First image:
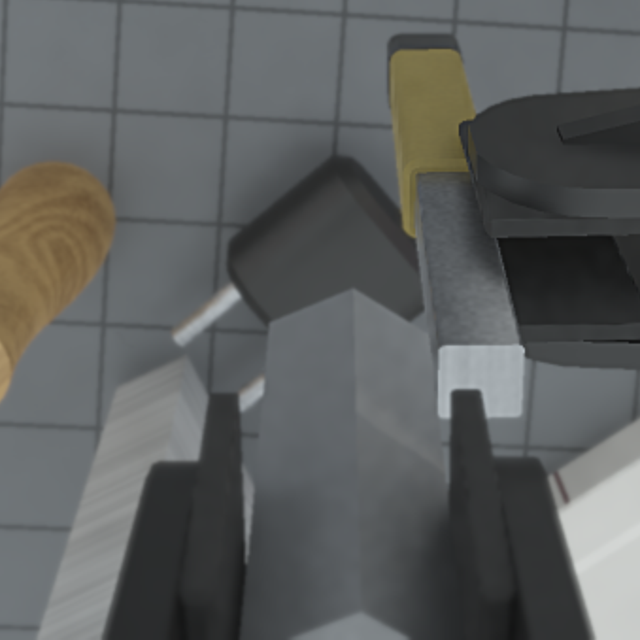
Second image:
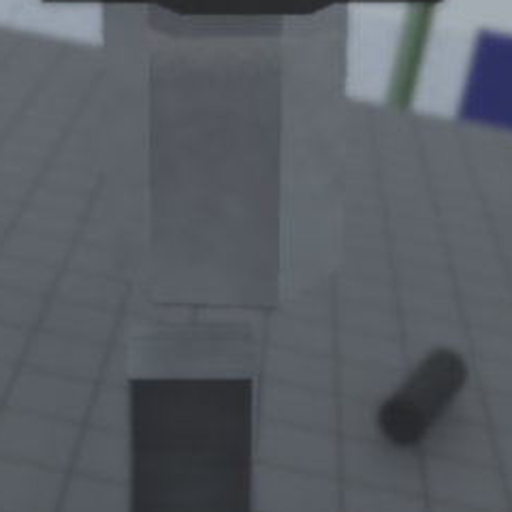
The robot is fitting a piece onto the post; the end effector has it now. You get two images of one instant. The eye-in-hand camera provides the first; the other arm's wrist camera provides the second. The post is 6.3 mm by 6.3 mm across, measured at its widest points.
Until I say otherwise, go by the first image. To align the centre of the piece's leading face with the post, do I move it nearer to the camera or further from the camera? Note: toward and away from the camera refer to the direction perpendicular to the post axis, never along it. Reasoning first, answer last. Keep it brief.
The first image: leading end at [344, 365], post at [480, 382]
The second image: leading end at [222, 267], post at [191, 348]
Let g be the gap along the axis, d the offset away from the first image's camera, and s the offset to the right in the first image
s ≈ -9.9 mm
In the first image it looks -2.7 mm out along the axis: 0.6 g + 0.79 d + 0.07 s = -2.7
In the second image it looks 4.5 mm out along the axis: 0.9 g - 0.04 d - 0.43 s = 4.5
Solving: g = 0.2 mm, d = -2.7 mm
=> Further
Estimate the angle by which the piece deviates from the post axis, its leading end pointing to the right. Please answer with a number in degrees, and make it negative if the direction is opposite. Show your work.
Leading end at [344, 365]
20 mm back along its center line: [347, 579]
If it were straight, that would be at [347, 579]
The difference has a component of 0.0 px to the right
At about 17.24 px/mm, that's 0.0 / 17.24 = 0.0 mm
Its rear end leans asin(0.0 / 20) = 0° that way
=> 0
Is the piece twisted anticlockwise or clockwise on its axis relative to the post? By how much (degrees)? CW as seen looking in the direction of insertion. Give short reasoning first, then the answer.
Across its leading end, its midline runs from [266, 359] to [423, 370]
Matched to the post, that would run from [266, 366] to [423, 364]
So it's rolled about 6° clockwise
=> 6 degrees clockwise
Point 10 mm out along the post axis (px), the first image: [498, 477]
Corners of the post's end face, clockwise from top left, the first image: [438, 346], [524, 344], [521, 417], [437, 418]
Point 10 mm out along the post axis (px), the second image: [191, 155]
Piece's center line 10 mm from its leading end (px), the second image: [223, 98]
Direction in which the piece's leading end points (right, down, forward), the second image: [0.00, 0.97, 0.23]
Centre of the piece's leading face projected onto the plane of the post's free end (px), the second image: [222, 270]
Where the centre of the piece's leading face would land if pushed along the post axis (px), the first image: [344, 363]
